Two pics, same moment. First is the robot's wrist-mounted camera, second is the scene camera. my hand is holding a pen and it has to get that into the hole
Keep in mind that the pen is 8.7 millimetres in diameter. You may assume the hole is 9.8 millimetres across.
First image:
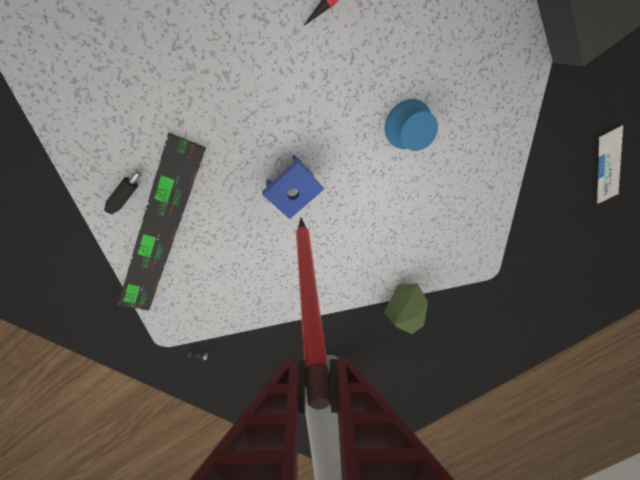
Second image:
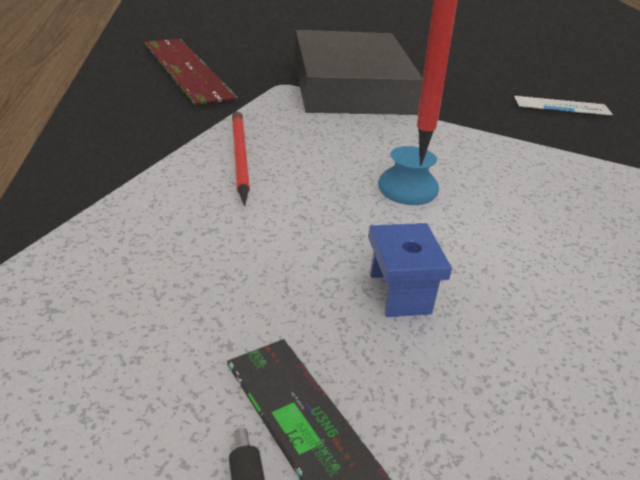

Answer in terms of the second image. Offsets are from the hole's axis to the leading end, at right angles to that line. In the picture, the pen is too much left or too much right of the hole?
Too much left

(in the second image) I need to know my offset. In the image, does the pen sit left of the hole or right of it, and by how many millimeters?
Left of it, 3 mm

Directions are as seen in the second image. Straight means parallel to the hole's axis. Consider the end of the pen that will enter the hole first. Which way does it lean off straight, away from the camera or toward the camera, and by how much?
Away from the camera, 5°

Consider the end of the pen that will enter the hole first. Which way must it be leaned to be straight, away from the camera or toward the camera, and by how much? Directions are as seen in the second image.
Toward the camera, 5°

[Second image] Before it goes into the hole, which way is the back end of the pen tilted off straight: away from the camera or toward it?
The back end is tilted 5° toward the camera.

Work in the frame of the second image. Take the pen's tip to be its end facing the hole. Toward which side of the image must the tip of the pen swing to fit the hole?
Left
